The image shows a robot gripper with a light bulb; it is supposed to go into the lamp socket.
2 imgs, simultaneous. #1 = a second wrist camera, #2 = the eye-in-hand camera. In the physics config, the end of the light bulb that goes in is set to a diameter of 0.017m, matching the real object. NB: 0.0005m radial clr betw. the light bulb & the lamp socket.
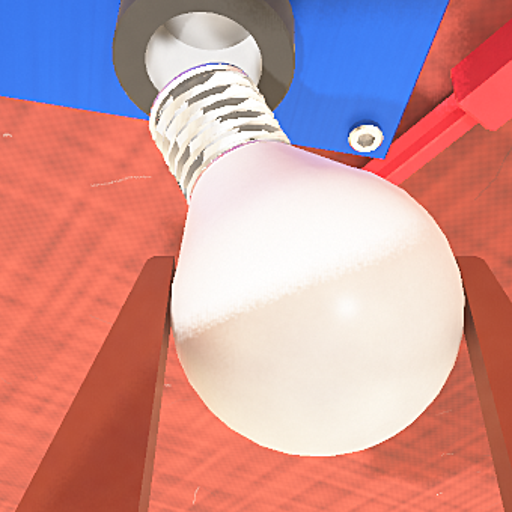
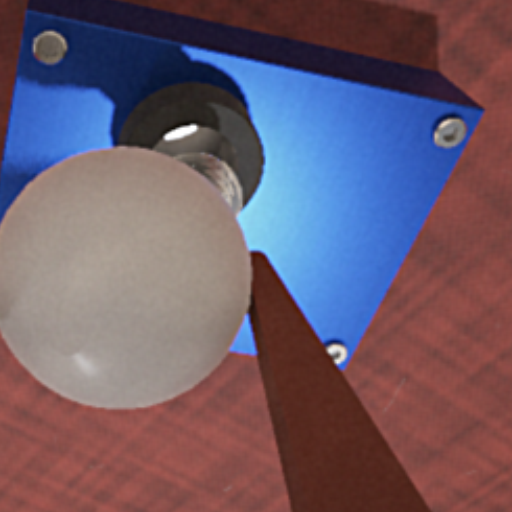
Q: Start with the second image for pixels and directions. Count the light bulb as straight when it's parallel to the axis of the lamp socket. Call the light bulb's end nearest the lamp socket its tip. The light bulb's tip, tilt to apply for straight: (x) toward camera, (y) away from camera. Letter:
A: x

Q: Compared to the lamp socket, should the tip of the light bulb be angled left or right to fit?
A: Left.
